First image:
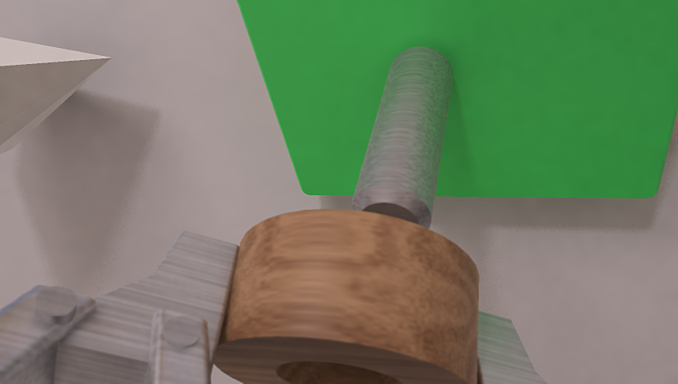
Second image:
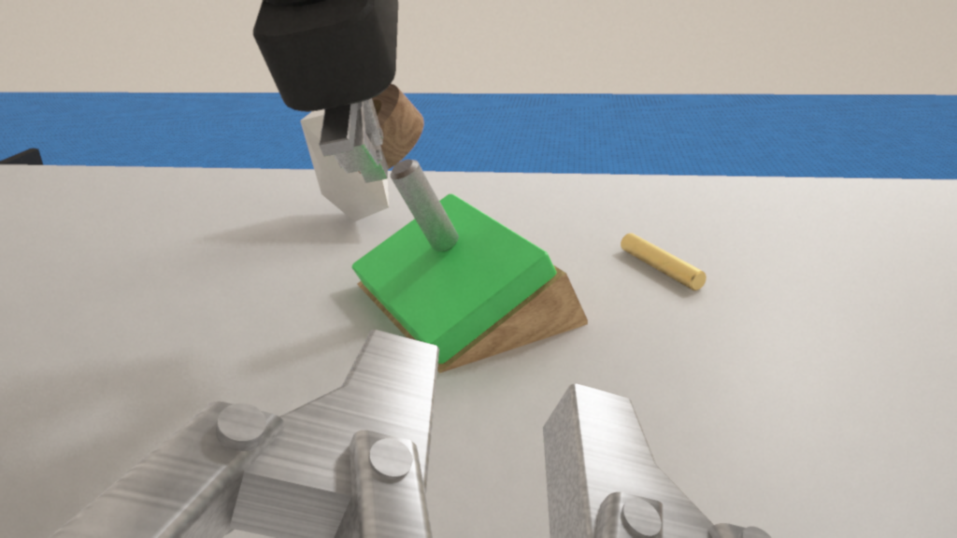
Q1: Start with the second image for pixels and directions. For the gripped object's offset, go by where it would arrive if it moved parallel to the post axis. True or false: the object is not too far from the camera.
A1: False
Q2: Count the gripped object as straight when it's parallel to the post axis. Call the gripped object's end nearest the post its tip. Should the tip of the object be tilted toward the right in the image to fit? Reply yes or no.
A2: no
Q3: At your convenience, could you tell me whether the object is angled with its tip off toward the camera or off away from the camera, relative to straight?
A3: Away
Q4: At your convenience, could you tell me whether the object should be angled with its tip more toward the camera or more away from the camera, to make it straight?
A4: Toward
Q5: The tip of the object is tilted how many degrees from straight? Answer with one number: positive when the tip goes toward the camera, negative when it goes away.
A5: -4°
